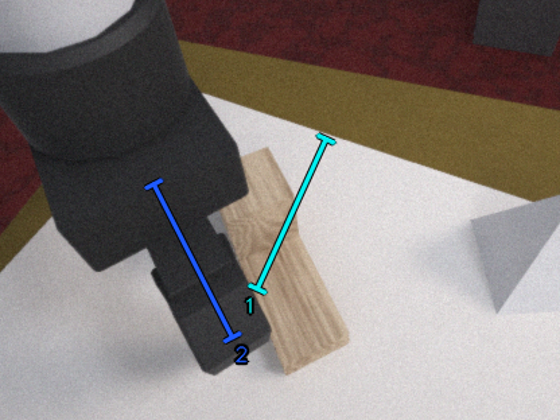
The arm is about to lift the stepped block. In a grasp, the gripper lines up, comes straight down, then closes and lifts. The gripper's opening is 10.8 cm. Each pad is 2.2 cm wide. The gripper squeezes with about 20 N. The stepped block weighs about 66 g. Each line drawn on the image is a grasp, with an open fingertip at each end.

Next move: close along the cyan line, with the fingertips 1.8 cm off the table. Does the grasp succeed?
No.
